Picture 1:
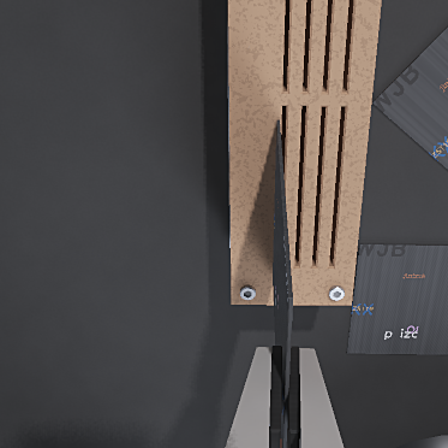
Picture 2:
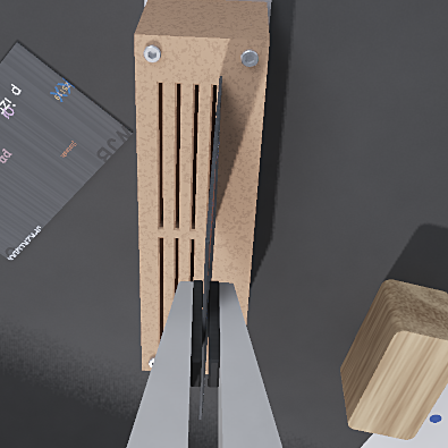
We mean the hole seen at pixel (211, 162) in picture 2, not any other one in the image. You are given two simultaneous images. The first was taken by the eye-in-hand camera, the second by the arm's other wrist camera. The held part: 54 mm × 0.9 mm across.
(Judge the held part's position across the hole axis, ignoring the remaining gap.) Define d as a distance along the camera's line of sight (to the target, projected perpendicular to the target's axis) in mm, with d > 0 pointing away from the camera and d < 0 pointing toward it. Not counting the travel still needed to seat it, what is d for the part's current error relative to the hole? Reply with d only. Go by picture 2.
-3.7
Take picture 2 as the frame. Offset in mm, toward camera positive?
3.7 mm
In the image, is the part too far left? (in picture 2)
No
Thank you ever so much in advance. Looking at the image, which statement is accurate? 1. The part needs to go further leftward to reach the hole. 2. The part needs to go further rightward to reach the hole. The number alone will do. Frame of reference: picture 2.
1
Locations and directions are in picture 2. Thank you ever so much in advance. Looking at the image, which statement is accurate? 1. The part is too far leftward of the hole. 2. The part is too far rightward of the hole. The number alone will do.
2
